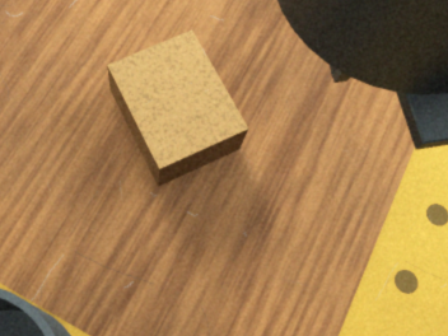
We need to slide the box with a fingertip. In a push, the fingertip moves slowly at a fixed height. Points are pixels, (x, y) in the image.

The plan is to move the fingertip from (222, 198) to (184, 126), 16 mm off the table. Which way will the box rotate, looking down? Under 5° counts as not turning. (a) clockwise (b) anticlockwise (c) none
c

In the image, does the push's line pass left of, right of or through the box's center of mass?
Through it

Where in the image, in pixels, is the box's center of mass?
(175, 108)
